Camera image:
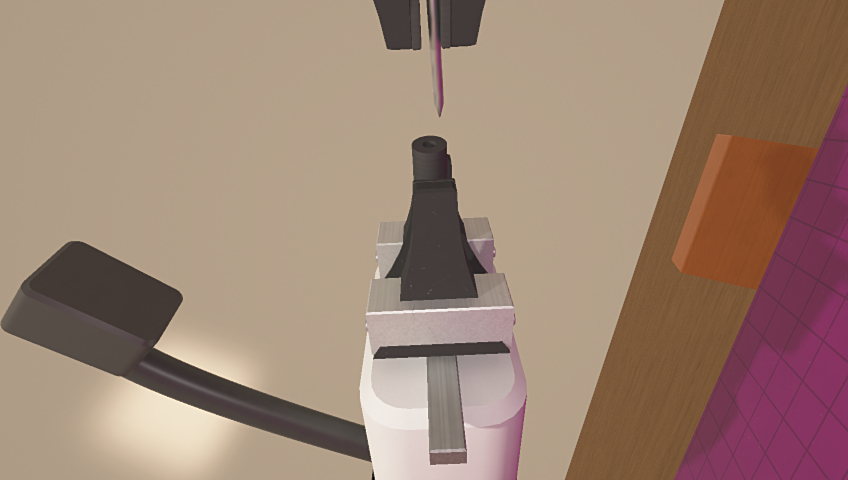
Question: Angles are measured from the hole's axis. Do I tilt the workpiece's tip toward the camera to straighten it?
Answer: Yes.
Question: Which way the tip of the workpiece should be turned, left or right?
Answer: It should be turned to the left.
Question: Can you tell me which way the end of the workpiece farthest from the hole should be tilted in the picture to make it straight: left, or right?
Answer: Right
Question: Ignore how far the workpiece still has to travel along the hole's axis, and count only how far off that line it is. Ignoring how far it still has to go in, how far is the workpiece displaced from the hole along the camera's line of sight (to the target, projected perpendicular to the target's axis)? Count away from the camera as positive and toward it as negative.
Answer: +1.7 mm
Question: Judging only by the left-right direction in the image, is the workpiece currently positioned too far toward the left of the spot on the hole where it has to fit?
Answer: No
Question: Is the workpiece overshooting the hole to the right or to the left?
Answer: right
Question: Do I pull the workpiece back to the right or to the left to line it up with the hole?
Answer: left
